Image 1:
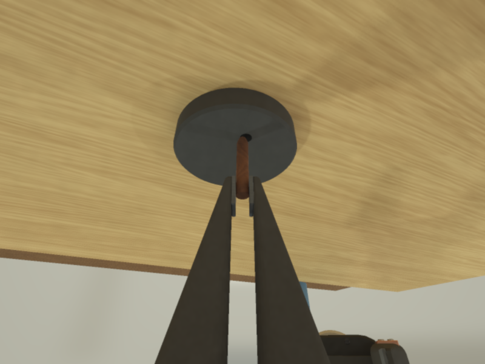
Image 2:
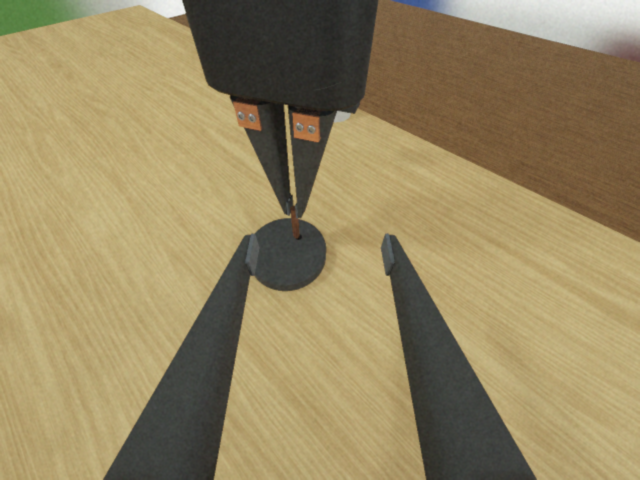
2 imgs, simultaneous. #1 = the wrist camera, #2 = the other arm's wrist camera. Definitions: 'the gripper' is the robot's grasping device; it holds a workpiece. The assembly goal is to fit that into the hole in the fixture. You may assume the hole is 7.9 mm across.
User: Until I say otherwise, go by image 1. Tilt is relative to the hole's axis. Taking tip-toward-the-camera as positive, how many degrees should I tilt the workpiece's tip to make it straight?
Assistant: 4 degrees
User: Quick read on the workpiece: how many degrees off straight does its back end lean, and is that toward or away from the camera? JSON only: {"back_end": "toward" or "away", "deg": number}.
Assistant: {"back_end": "toward", "deg": 4}
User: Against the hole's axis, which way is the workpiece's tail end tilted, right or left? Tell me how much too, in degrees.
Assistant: 0°
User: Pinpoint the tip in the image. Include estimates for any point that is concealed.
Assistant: x=242, y=139
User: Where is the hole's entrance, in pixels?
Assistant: x=245, y=137
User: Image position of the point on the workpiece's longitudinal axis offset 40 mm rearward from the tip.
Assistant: x=242, y=189
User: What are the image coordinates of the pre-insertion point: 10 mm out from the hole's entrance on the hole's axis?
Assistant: x=246, y=149
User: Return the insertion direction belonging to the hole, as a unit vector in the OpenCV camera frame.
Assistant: [0.00, -0.83, 0.56]
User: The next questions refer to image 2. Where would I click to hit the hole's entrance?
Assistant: x=298, y=236
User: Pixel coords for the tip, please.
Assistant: x=296, y=236
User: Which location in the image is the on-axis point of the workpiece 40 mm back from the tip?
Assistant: x=294, y=211
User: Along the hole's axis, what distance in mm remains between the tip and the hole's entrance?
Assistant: 0 mm
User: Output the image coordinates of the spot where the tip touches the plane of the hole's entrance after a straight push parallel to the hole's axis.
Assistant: x=296, y=237
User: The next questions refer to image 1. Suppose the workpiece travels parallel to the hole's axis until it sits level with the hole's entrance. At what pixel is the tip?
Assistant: x=242, y=138
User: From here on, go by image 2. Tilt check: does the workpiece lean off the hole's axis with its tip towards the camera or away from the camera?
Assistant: Towards
